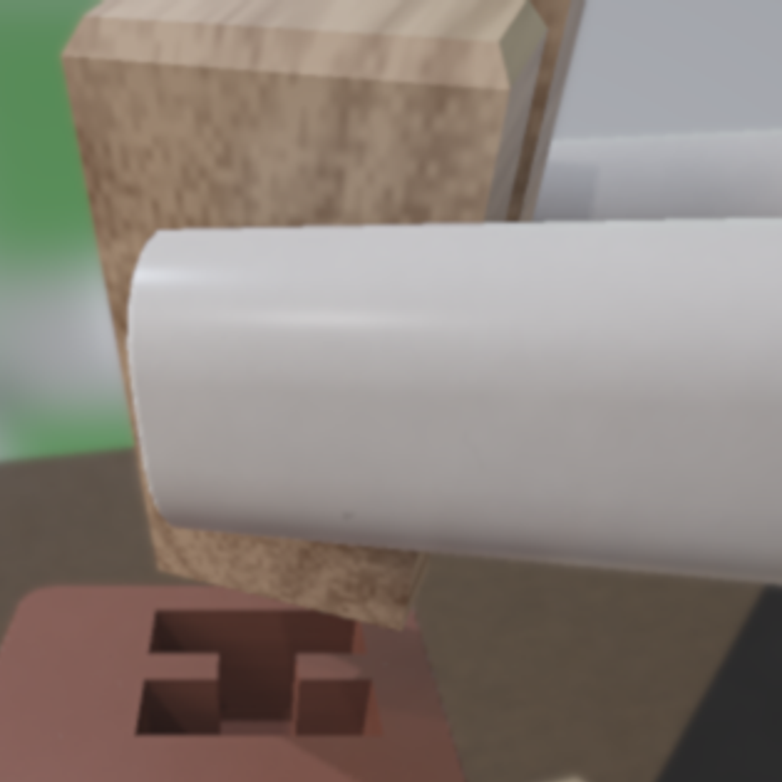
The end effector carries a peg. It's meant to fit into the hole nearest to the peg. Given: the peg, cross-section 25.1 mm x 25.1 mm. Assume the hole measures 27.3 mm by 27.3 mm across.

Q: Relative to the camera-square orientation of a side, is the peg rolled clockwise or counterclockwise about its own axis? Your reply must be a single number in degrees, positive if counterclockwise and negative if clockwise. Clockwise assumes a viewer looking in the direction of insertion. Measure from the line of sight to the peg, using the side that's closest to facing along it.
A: -18

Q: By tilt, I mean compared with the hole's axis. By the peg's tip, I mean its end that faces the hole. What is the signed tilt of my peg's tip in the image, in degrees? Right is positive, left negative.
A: 2°

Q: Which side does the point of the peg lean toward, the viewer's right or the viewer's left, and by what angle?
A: The viewer's right, 2°

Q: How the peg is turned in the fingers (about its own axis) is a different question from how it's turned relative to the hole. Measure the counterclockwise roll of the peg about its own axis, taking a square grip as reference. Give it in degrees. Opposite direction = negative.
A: -4

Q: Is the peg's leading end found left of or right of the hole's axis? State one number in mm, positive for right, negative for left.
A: 6

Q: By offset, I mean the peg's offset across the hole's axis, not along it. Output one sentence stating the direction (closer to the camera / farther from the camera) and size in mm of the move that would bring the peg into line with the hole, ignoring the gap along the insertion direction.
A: Move it 1 mm closer to the camera.

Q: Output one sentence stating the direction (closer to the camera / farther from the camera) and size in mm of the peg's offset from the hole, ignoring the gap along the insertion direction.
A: The peg is 1 mm farther from the camera.

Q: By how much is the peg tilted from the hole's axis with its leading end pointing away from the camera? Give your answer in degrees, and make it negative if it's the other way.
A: 13

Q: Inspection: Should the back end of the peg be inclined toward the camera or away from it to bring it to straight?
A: The back end should be inclined 13° away from the camera.

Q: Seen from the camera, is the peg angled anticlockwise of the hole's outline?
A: No

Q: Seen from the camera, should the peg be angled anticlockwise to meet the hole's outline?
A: Yes
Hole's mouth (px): (257, 666)
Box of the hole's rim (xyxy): [136, 609, 381, 736]
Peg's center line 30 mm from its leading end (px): (340, 106)
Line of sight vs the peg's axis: 54°
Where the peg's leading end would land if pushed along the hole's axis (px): (308, 661)
